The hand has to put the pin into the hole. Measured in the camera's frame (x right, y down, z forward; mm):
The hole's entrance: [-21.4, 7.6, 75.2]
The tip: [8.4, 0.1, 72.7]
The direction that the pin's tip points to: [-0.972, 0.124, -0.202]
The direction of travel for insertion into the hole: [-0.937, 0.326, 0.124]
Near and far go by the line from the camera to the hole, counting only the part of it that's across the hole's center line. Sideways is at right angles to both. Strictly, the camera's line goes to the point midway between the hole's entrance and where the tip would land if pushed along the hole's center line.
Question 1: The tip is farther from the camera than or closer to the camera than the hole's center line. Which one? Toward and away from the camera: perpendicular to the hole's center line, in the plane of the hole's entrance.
Farther
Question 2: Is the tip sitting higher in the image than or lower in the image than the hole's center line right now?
Lower
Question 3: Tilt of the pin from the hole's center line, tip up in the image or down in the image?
Up
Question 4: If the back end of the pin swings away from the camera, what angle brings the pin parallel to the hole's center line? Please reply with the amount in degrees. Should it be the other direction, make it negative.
-19
